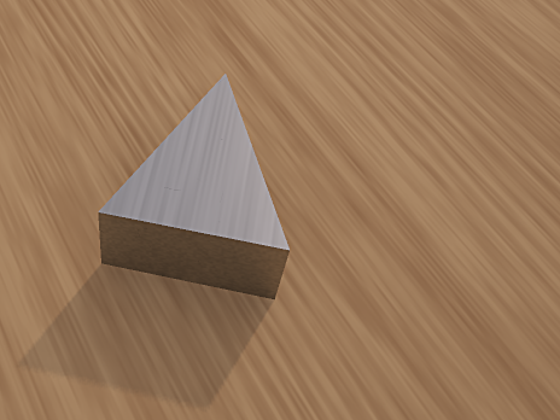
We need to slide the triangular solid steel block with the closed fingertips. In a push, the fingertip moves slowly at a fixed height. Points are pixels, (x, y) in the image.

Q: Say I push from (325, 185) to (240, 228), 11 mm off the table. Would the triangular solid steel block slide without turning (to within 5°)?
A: No

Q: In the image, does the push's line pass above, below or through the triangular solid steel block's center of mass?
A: Below it

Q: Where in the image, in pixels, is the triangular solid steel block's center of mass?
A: (201, 200)
